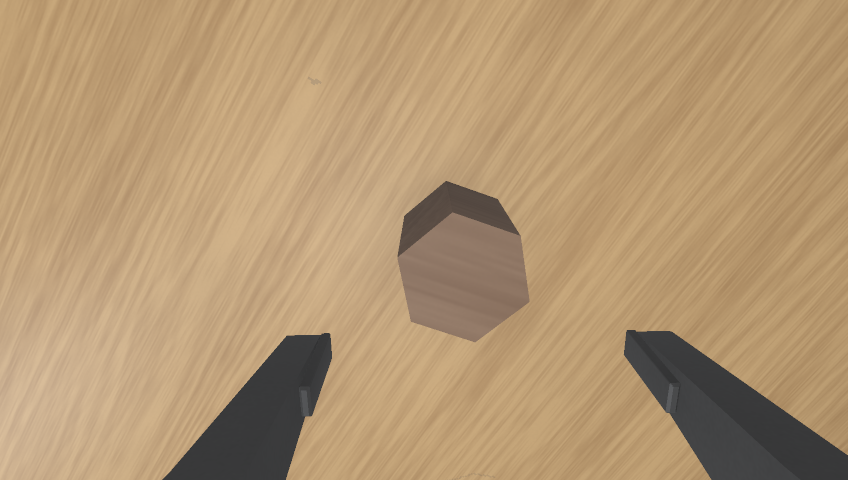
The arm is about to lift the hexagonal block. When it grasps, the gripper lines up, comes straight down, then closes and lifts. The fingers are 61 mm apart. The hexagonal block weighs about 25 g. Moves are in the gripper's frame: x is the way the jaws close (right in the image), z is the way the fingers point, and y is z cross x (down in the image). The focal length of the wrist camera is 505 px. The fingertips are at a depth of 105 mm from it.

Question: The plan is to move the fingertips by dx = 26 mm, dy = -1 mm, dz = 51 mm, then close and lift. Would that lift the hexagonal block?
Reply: No.

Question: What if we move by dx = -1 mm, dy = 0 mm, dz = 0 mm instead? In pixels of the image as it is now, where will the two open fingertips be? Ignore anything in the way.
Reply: (325, 345) and (618, 341)

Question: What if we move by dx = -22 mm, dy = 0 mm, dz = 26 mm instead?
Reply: (263, 296) and (500, 294)

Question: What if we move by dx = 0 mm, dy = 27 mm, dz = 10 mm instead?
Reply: (345, 422) and (596, 419)
